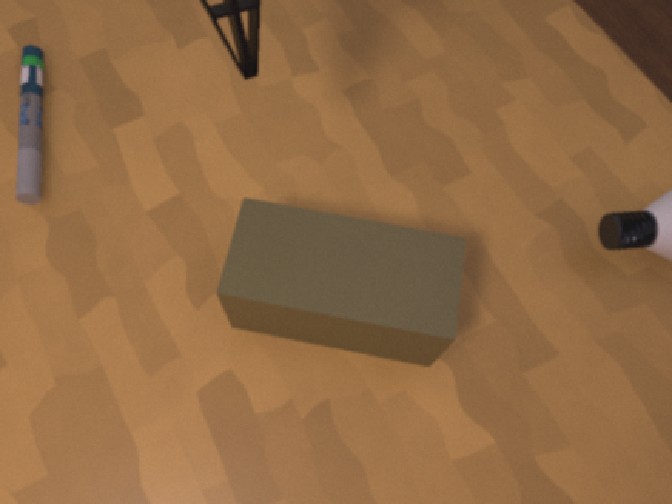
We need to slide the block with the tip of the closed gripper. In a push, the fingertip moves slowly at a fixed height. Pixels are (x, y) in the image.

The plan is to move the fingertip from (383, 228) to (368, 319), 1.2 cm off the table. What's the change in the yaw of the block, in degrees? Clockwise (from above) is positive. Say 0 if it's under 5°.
29

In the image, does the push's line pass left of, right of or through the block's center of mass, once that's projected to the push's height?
Right of it

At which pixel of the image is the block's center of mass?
(340, 286)
